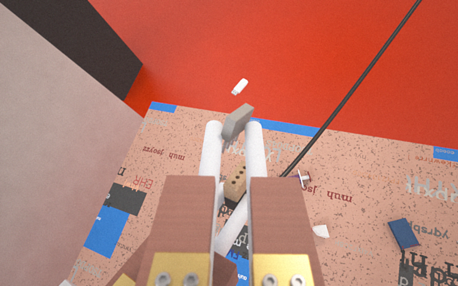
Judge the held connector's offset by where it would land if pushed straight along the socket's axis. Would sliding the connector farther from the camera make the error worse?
Yes
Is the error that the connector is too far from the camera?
Yes
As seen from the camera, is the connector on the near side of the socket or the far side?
far
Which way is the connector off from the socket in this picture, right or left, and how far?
Left, 6 mm
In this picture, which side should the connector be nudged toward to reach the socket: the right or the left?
It should be nudged toward the right.
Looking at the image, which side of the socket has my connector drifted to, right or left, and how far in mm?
Left, 6 mm
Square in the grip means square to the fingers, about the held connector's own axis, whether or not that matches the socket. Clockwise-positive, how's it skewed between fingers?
+31°
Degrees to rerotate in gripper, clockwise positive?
-31°
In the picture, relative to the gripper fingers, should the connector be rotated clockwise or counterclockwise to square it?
It should be rotated counterclockwise.
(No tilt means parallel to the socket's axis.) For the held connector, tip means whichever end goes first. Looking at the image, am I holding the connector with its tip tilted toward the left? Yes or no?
Yes
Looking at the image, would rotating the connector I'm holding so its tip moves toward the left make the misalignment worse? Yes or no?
Yes
